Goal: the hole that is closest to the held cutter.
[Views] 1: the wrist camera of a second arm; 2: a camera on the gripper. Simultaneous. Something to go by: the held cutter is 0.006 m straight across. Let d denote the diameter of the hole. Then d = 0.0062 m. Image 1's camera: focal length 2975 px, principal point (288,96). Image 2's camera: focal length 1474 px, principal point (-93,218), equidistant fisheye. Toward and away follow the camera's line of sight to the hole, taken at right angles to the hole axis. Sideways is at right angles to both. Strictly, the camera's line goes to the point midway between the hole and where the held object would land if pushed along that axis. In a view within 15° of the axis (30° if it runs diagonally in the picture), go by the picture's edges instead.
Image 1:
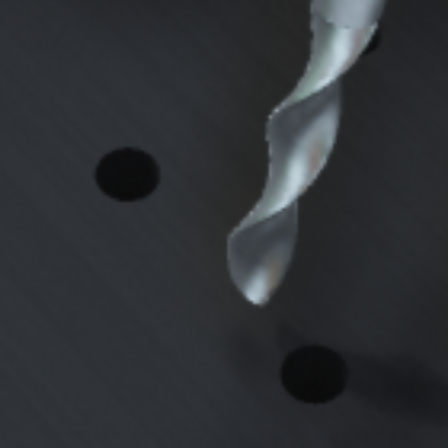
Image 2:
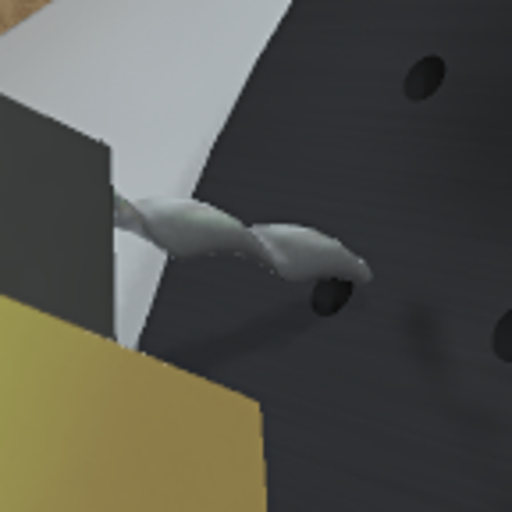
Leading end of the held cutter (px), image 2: (353,268)
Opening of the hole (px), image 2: (332,291)

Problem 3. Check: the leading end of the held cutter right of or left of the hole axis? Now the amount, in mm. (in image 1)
Left, 6.5 mm

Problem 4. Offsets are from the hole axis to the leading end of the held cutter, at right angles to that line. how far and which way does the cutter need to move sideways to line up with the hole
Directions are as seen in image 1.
6.5 mm right
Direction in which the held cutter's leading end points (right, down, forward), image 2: [0.87, 0.18, 0.47]
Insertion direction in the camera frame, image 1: [-0.04, 0.59, 0.81]
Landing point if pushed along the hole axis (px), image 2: (388,293)

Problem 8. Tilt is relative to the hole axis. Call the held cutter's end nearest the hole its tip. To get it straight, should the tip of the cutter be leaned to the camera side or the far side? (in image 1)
Lean it 12° to the far side.

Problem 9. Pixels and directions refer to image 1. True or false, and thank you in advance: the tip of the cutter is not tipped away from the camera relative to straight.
True
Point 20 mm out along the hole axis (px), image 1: (324,254)
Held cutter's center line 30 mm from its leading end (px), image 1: (333,40)
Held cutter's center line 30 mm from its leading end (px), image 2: (133,218)
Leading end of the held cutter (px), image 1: (248,281)
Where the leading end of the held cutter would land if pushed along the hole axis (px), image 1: (246,318)

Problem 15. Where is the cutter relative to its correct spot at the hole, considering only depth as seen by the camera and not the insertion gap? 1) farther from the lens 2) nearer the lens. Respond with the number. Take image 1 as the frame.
1
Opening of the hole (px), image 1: (314,374)

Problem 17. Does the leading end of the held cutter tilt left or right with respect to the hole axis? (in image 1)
Left

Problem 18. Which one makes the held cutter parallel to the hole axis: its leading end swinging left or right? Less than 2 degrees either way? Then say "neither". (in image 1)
Right

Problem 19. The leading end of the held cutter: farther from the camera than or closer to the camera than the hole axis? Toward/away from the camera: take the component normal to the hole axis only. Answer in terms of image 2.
Closer
